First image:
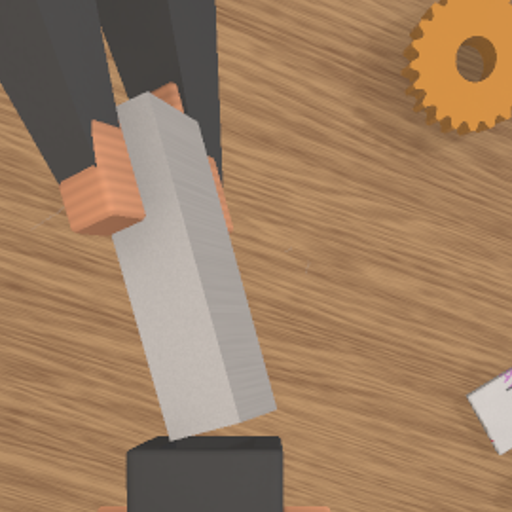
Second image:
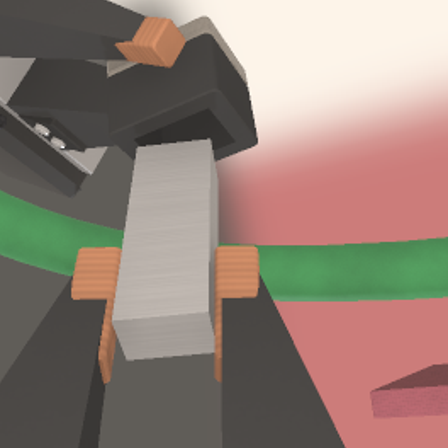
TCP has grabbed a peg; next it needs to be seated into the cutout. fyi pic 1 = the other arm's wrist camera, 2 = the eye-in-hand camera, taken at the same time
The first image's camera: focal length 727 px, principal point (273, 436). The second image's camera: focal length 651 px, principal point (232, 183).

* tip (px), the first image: (226, 424)
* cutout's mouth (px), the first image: (211, 442)
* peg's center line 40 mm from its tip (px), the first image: (154, 167)
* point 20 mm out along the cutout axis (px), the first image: (210, 315)
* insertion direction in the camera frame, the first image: [0.00, 1.00, 0.08]
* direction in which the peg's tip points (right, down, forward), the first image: [0.27, 0.96, 0.06]
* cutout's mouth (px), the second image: (185, 140)
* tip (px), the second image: (178, 163)
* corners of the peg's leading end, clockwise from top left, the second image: (137, 147), (210, 138), (217, 178), (147, 185)
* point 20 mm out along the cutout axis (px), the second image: (193, 216)
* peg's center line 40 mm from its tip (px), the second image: (168, 305)
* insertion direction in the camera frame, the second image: [-0.12, -0.82, 0.57]
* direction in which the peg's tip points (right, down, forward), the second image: [-0.02, -0.65, 0.76]
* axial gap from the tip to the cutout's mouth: 3.1 mm
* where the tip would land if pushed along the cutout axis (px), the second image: (177, 152)
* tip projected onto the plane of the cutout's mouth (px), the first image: (226, 444)
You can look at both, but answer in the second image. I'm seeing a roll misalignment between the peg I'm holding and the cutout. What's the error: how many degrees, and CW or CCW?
19° CW
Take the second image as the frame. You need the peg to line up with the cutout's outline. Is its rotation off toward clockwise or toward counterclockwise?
It's off toward clockwise.
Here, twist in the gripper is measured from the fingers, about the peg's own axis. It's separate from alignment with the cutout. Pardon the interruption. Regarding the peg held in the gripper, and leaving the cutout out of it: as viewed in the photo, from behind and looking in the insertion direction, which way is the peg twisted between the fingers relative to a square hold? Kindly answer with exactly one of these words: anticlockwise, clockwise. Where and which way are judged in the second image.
anticlockwise
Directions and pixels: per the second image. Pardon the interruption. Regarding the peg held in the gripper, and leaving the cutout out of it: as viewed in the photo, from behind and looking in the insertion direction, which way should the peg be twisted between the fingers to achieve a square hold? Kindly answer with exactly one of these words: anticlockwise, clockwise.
clockwise
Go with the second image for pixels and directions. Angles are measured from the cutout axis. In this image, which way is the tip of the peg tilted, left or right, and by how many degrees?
Right, 6 degrees
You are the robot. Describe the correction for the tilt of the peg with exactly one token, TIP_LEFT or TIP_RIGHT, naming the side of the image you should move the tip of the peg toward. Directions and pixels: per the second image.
TIP_LEFT
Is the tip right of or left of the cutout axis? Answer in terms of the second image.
left
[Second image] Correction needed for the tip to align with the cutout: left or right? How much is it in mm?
right, 2.1 mm
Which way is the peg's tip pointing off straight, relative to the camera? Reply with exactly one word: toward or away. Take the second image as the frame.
away
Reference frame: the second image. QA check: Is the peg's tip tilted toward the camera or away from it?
The tip is tilted 14° away from the camera.
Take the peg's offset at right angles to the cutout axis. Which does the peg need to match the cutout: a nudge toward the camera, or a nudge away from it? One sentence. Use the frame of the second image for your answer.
It needs a nudge toward the camera.
